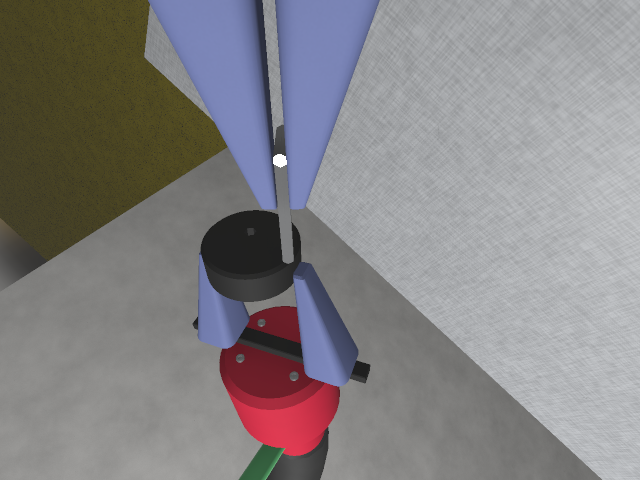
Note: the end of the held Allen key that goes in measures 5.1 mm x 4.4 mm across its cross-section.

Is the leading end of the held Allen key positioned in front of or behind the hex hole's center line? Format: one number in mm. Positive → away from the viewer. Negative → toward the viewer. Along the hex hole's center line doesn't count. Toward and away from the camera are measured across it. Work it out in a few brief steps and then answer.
Leading end at [288, 259], hex hole at [250, 231]
Gap along the axis ≈ 2.7 mm
Pushed straight in, it lands at [288, 264]
Its miss has a component of 36.7 px toward the viewer
Scale that way ≈ 1.62 px/mm
Offset = 36.7 / 1.62 = 22.7 mm
Answer: -22.7
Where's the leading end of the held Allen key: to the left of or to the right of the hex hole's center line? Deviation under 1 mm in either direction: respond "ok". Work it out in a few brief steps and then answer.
Leading end at [288, 259], hex hole at [250, 231]
Gap along the axis ≈ 2.7 mm
Pushed straight in, it lands at [288, 264]
Its miss has a component of 34.6 px to the right
Scale that way ≈ 2.34 px/mm
Offset = 34.6 / 2.34 = 14.8 mm
Answer: Right
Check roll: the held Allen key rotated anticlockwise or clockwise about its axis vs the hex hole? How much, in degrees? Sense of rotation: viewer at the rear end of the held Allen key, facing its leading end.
Unclear from this view: probably between 4° anticlockwise and 36° anticlockwise. A closer look or another angle would help.
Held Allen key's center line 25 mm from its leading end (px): [284, 212]
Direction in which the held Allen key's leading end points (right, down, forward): [0.00, 0.73, 0.69]
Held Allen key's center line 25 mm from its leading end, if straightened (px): [285, 212]
